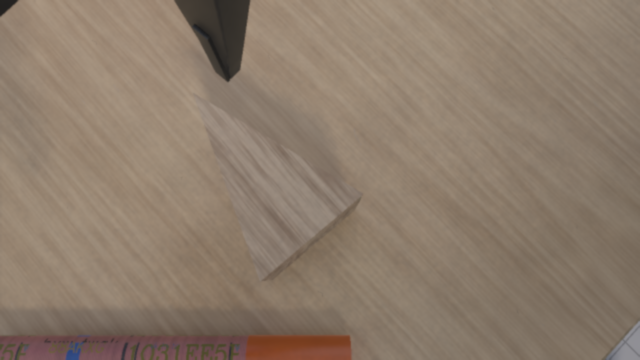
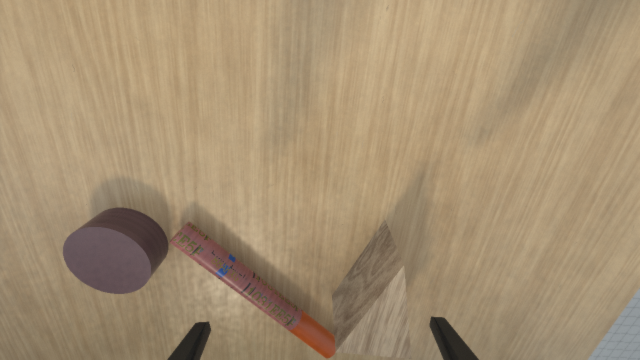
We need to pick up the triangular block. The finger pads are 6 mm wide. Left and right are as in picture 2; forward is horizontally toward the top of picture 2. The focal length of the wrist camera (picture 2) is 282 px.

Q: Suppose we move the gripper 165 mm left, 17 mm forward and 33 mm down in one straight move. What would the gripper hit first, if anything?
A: Nothing
